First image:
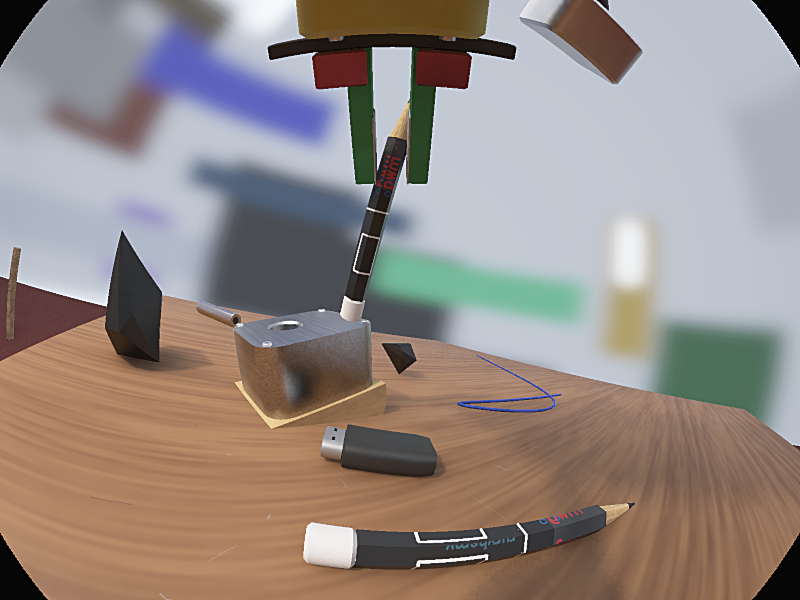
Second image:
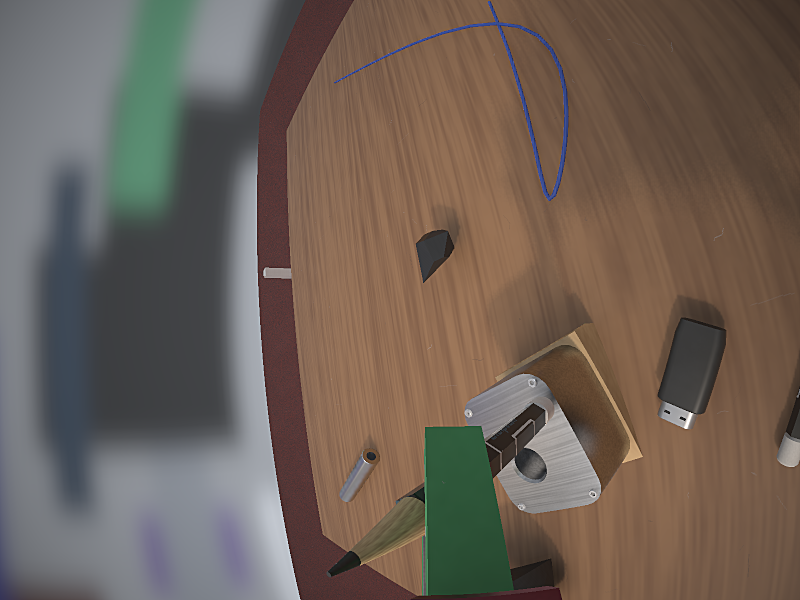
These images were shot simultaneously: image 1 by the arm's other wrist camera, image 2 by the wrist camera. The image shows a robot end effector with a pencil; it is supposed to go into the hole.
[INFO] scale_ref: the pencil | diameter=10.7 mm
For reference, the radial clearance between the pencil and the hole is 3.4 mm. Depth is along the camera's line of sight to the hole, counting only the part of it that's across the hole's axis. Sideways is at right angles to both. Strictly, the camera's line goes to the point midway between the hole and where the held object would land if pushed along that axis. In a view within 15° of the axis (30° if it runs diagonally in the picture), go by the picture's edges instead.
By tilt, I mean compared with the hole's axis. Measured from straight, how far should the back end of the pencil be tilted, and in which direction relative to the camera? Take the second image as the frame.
19.1°, away from the camera

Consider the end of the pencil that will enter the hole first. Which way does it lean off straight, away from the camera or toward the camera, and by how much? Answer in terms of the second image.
Away from the camera, 19.1°

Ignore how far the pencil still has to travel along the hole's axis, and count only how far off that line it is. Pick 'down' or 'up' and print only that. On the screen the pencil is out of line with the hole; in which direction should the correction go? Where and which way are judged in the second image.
down

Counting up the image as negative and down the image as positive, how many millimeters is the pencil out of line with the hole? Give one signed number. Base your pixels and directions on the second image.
-14.0 mm

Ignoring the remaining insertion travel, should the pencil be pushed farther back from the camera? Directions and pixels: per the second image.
Yes.

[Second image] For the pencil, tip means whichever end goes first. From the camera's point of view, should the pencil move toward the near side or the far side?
Toward the far side.
